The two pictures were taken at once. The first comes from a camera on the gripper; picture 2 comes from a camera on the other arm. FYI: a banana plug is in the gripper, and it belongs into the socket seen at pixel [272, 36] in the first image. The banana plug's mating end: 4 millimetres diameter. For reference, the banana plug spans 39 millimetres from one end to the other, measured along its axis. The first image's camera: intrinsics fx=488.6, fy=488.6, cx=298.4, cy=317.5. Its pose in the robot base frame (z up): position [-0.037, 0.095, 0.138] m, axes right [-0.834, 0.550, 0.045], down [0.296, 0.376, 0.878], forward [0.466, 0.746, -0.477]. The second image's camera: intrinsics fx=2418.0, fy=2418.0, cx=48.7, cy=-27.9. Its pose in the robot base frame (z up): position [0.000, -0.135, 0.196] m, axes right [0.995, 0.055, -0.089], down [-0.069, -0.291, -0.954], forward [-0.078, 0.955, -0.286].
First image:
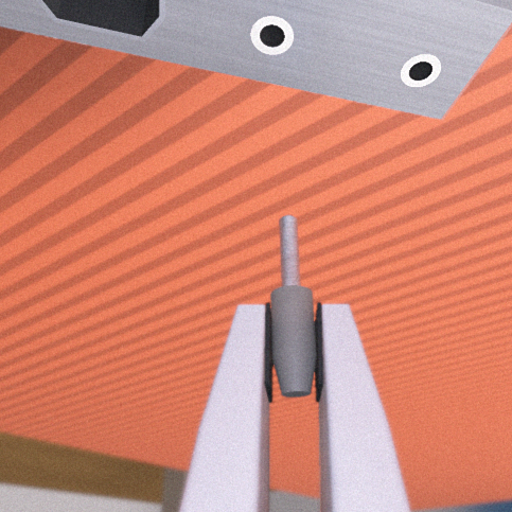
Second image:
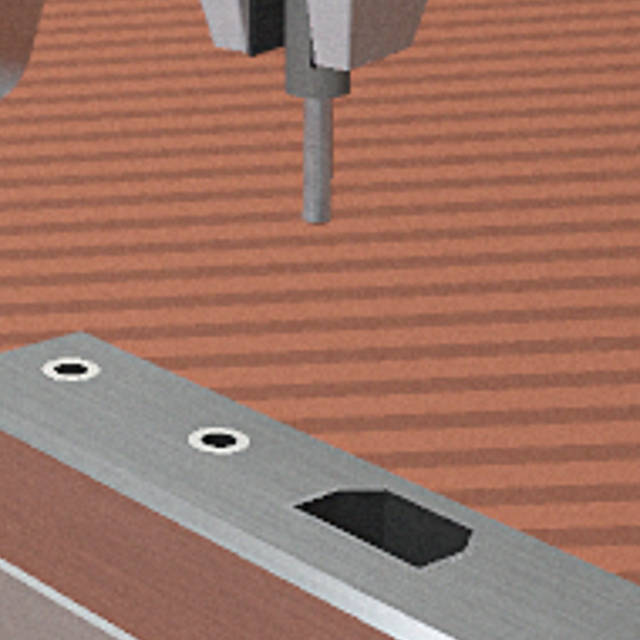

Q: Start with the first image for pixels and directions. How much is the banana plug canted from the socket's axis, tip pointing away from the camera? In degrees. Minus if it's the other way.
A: 0
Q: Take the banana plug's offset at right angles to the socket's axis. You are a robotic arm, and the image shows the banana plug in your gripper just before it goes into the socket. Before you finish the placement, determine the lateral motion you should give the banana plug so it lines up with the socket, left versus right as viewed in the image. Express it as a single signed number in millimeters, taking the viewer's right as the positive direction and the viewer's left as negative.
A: -3.2 mm
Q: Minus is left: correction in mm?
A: -3.2 mm
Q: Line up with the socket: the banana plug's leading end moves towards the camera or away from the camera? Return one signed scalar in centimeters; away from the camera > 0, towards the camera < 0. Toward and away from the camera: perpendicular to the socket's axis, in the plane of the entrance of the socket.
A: -2.65
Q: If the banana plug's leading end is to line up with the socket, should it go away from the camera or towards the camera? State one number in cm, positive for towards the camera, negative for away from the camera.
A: 2.65
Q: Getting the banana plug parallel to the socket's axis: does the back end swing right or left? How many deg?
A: Left, 2 degrees
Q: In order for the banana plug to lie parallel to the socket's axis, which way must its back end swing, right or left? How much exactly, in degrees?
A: Left, 2 degrees
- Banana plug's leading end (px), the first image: (288, 218)
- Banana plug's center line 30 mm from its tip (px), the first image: (294, 350)
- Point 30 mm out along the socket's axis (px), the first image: (270, 171)
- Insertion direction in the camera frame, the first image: [-0.01, -0.93, 0.36]
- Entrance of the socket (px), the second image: (219, 440)
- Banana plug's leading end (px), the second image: (317, 222)
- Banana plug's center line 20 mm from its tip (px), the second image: (318, 76)
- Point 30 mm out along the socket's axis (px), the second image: (226, 212)
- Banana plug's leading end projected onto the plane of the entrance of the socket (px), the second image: (311, 375)
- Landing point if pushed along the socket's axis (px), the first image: (287, 138)
